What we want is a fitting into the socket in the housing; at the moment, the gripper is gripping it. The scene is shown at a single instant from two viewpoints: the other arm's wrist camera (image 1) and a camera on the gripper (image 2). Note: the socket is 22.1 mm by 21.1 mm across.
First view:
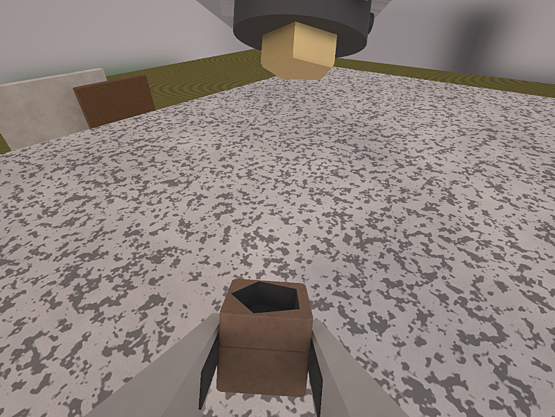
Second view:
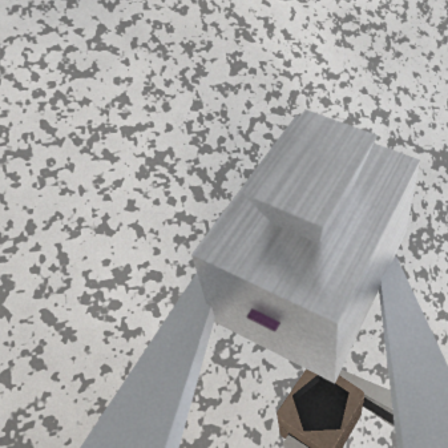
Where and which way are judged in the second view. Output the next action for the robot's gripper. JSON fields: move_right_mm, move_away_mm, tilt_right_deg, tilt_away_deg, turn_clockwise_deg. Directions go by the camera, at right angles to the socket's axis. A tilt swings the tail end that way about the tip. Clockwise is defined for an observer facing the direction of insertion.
{"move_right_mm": 1.7, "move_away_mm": -5.9, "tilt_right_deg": 0, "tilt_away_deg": 0, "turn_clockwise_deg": 7}
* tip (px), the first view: [297, 71]
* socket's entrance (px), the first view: [268, 296]
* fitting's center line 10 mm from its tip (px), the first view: [300, 34]
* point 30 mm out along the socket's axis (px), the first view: [275, 200]
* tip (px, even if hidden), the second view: [315, 307]
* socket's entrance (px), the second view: [321, 403]
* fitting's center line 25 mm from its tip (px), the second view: [314, 264]
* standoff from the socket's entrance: 68.1 mm
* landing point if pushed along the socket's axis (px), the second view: [316, 387]
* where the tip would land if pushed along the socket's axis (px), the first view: [280, 290]
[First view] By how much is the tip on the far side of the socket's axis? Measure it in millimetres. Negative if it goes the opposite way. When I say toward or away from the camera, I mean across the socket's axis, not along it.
4.8
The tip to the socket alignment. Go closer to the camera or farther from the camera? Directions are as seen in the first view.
closer
